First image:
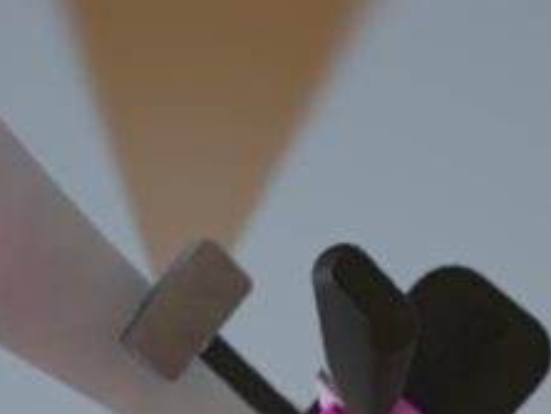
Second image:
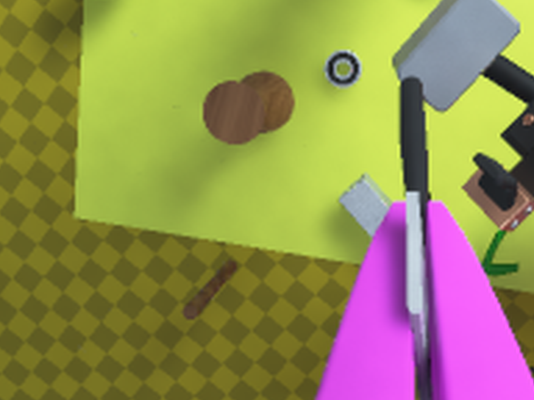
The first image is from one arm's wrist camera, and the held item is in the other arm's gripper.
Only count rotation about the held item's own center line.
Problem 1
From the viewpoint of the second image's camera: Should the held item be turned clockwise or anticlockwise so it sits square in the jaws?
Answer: Clockwise
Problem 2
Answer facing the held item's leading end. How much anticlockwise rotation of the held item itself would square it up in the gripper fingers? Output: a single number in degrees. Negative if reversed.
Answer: 7
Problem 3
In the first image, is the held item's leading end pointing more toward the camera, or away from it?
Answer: Toward
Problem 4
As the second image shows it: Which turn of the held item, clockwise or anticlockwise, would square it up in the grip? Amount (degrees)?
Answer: Clockwise, 7°
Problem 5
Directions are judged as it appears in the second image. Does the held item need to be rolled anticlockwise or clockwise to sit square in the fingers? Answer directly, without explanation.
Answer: Clockwise
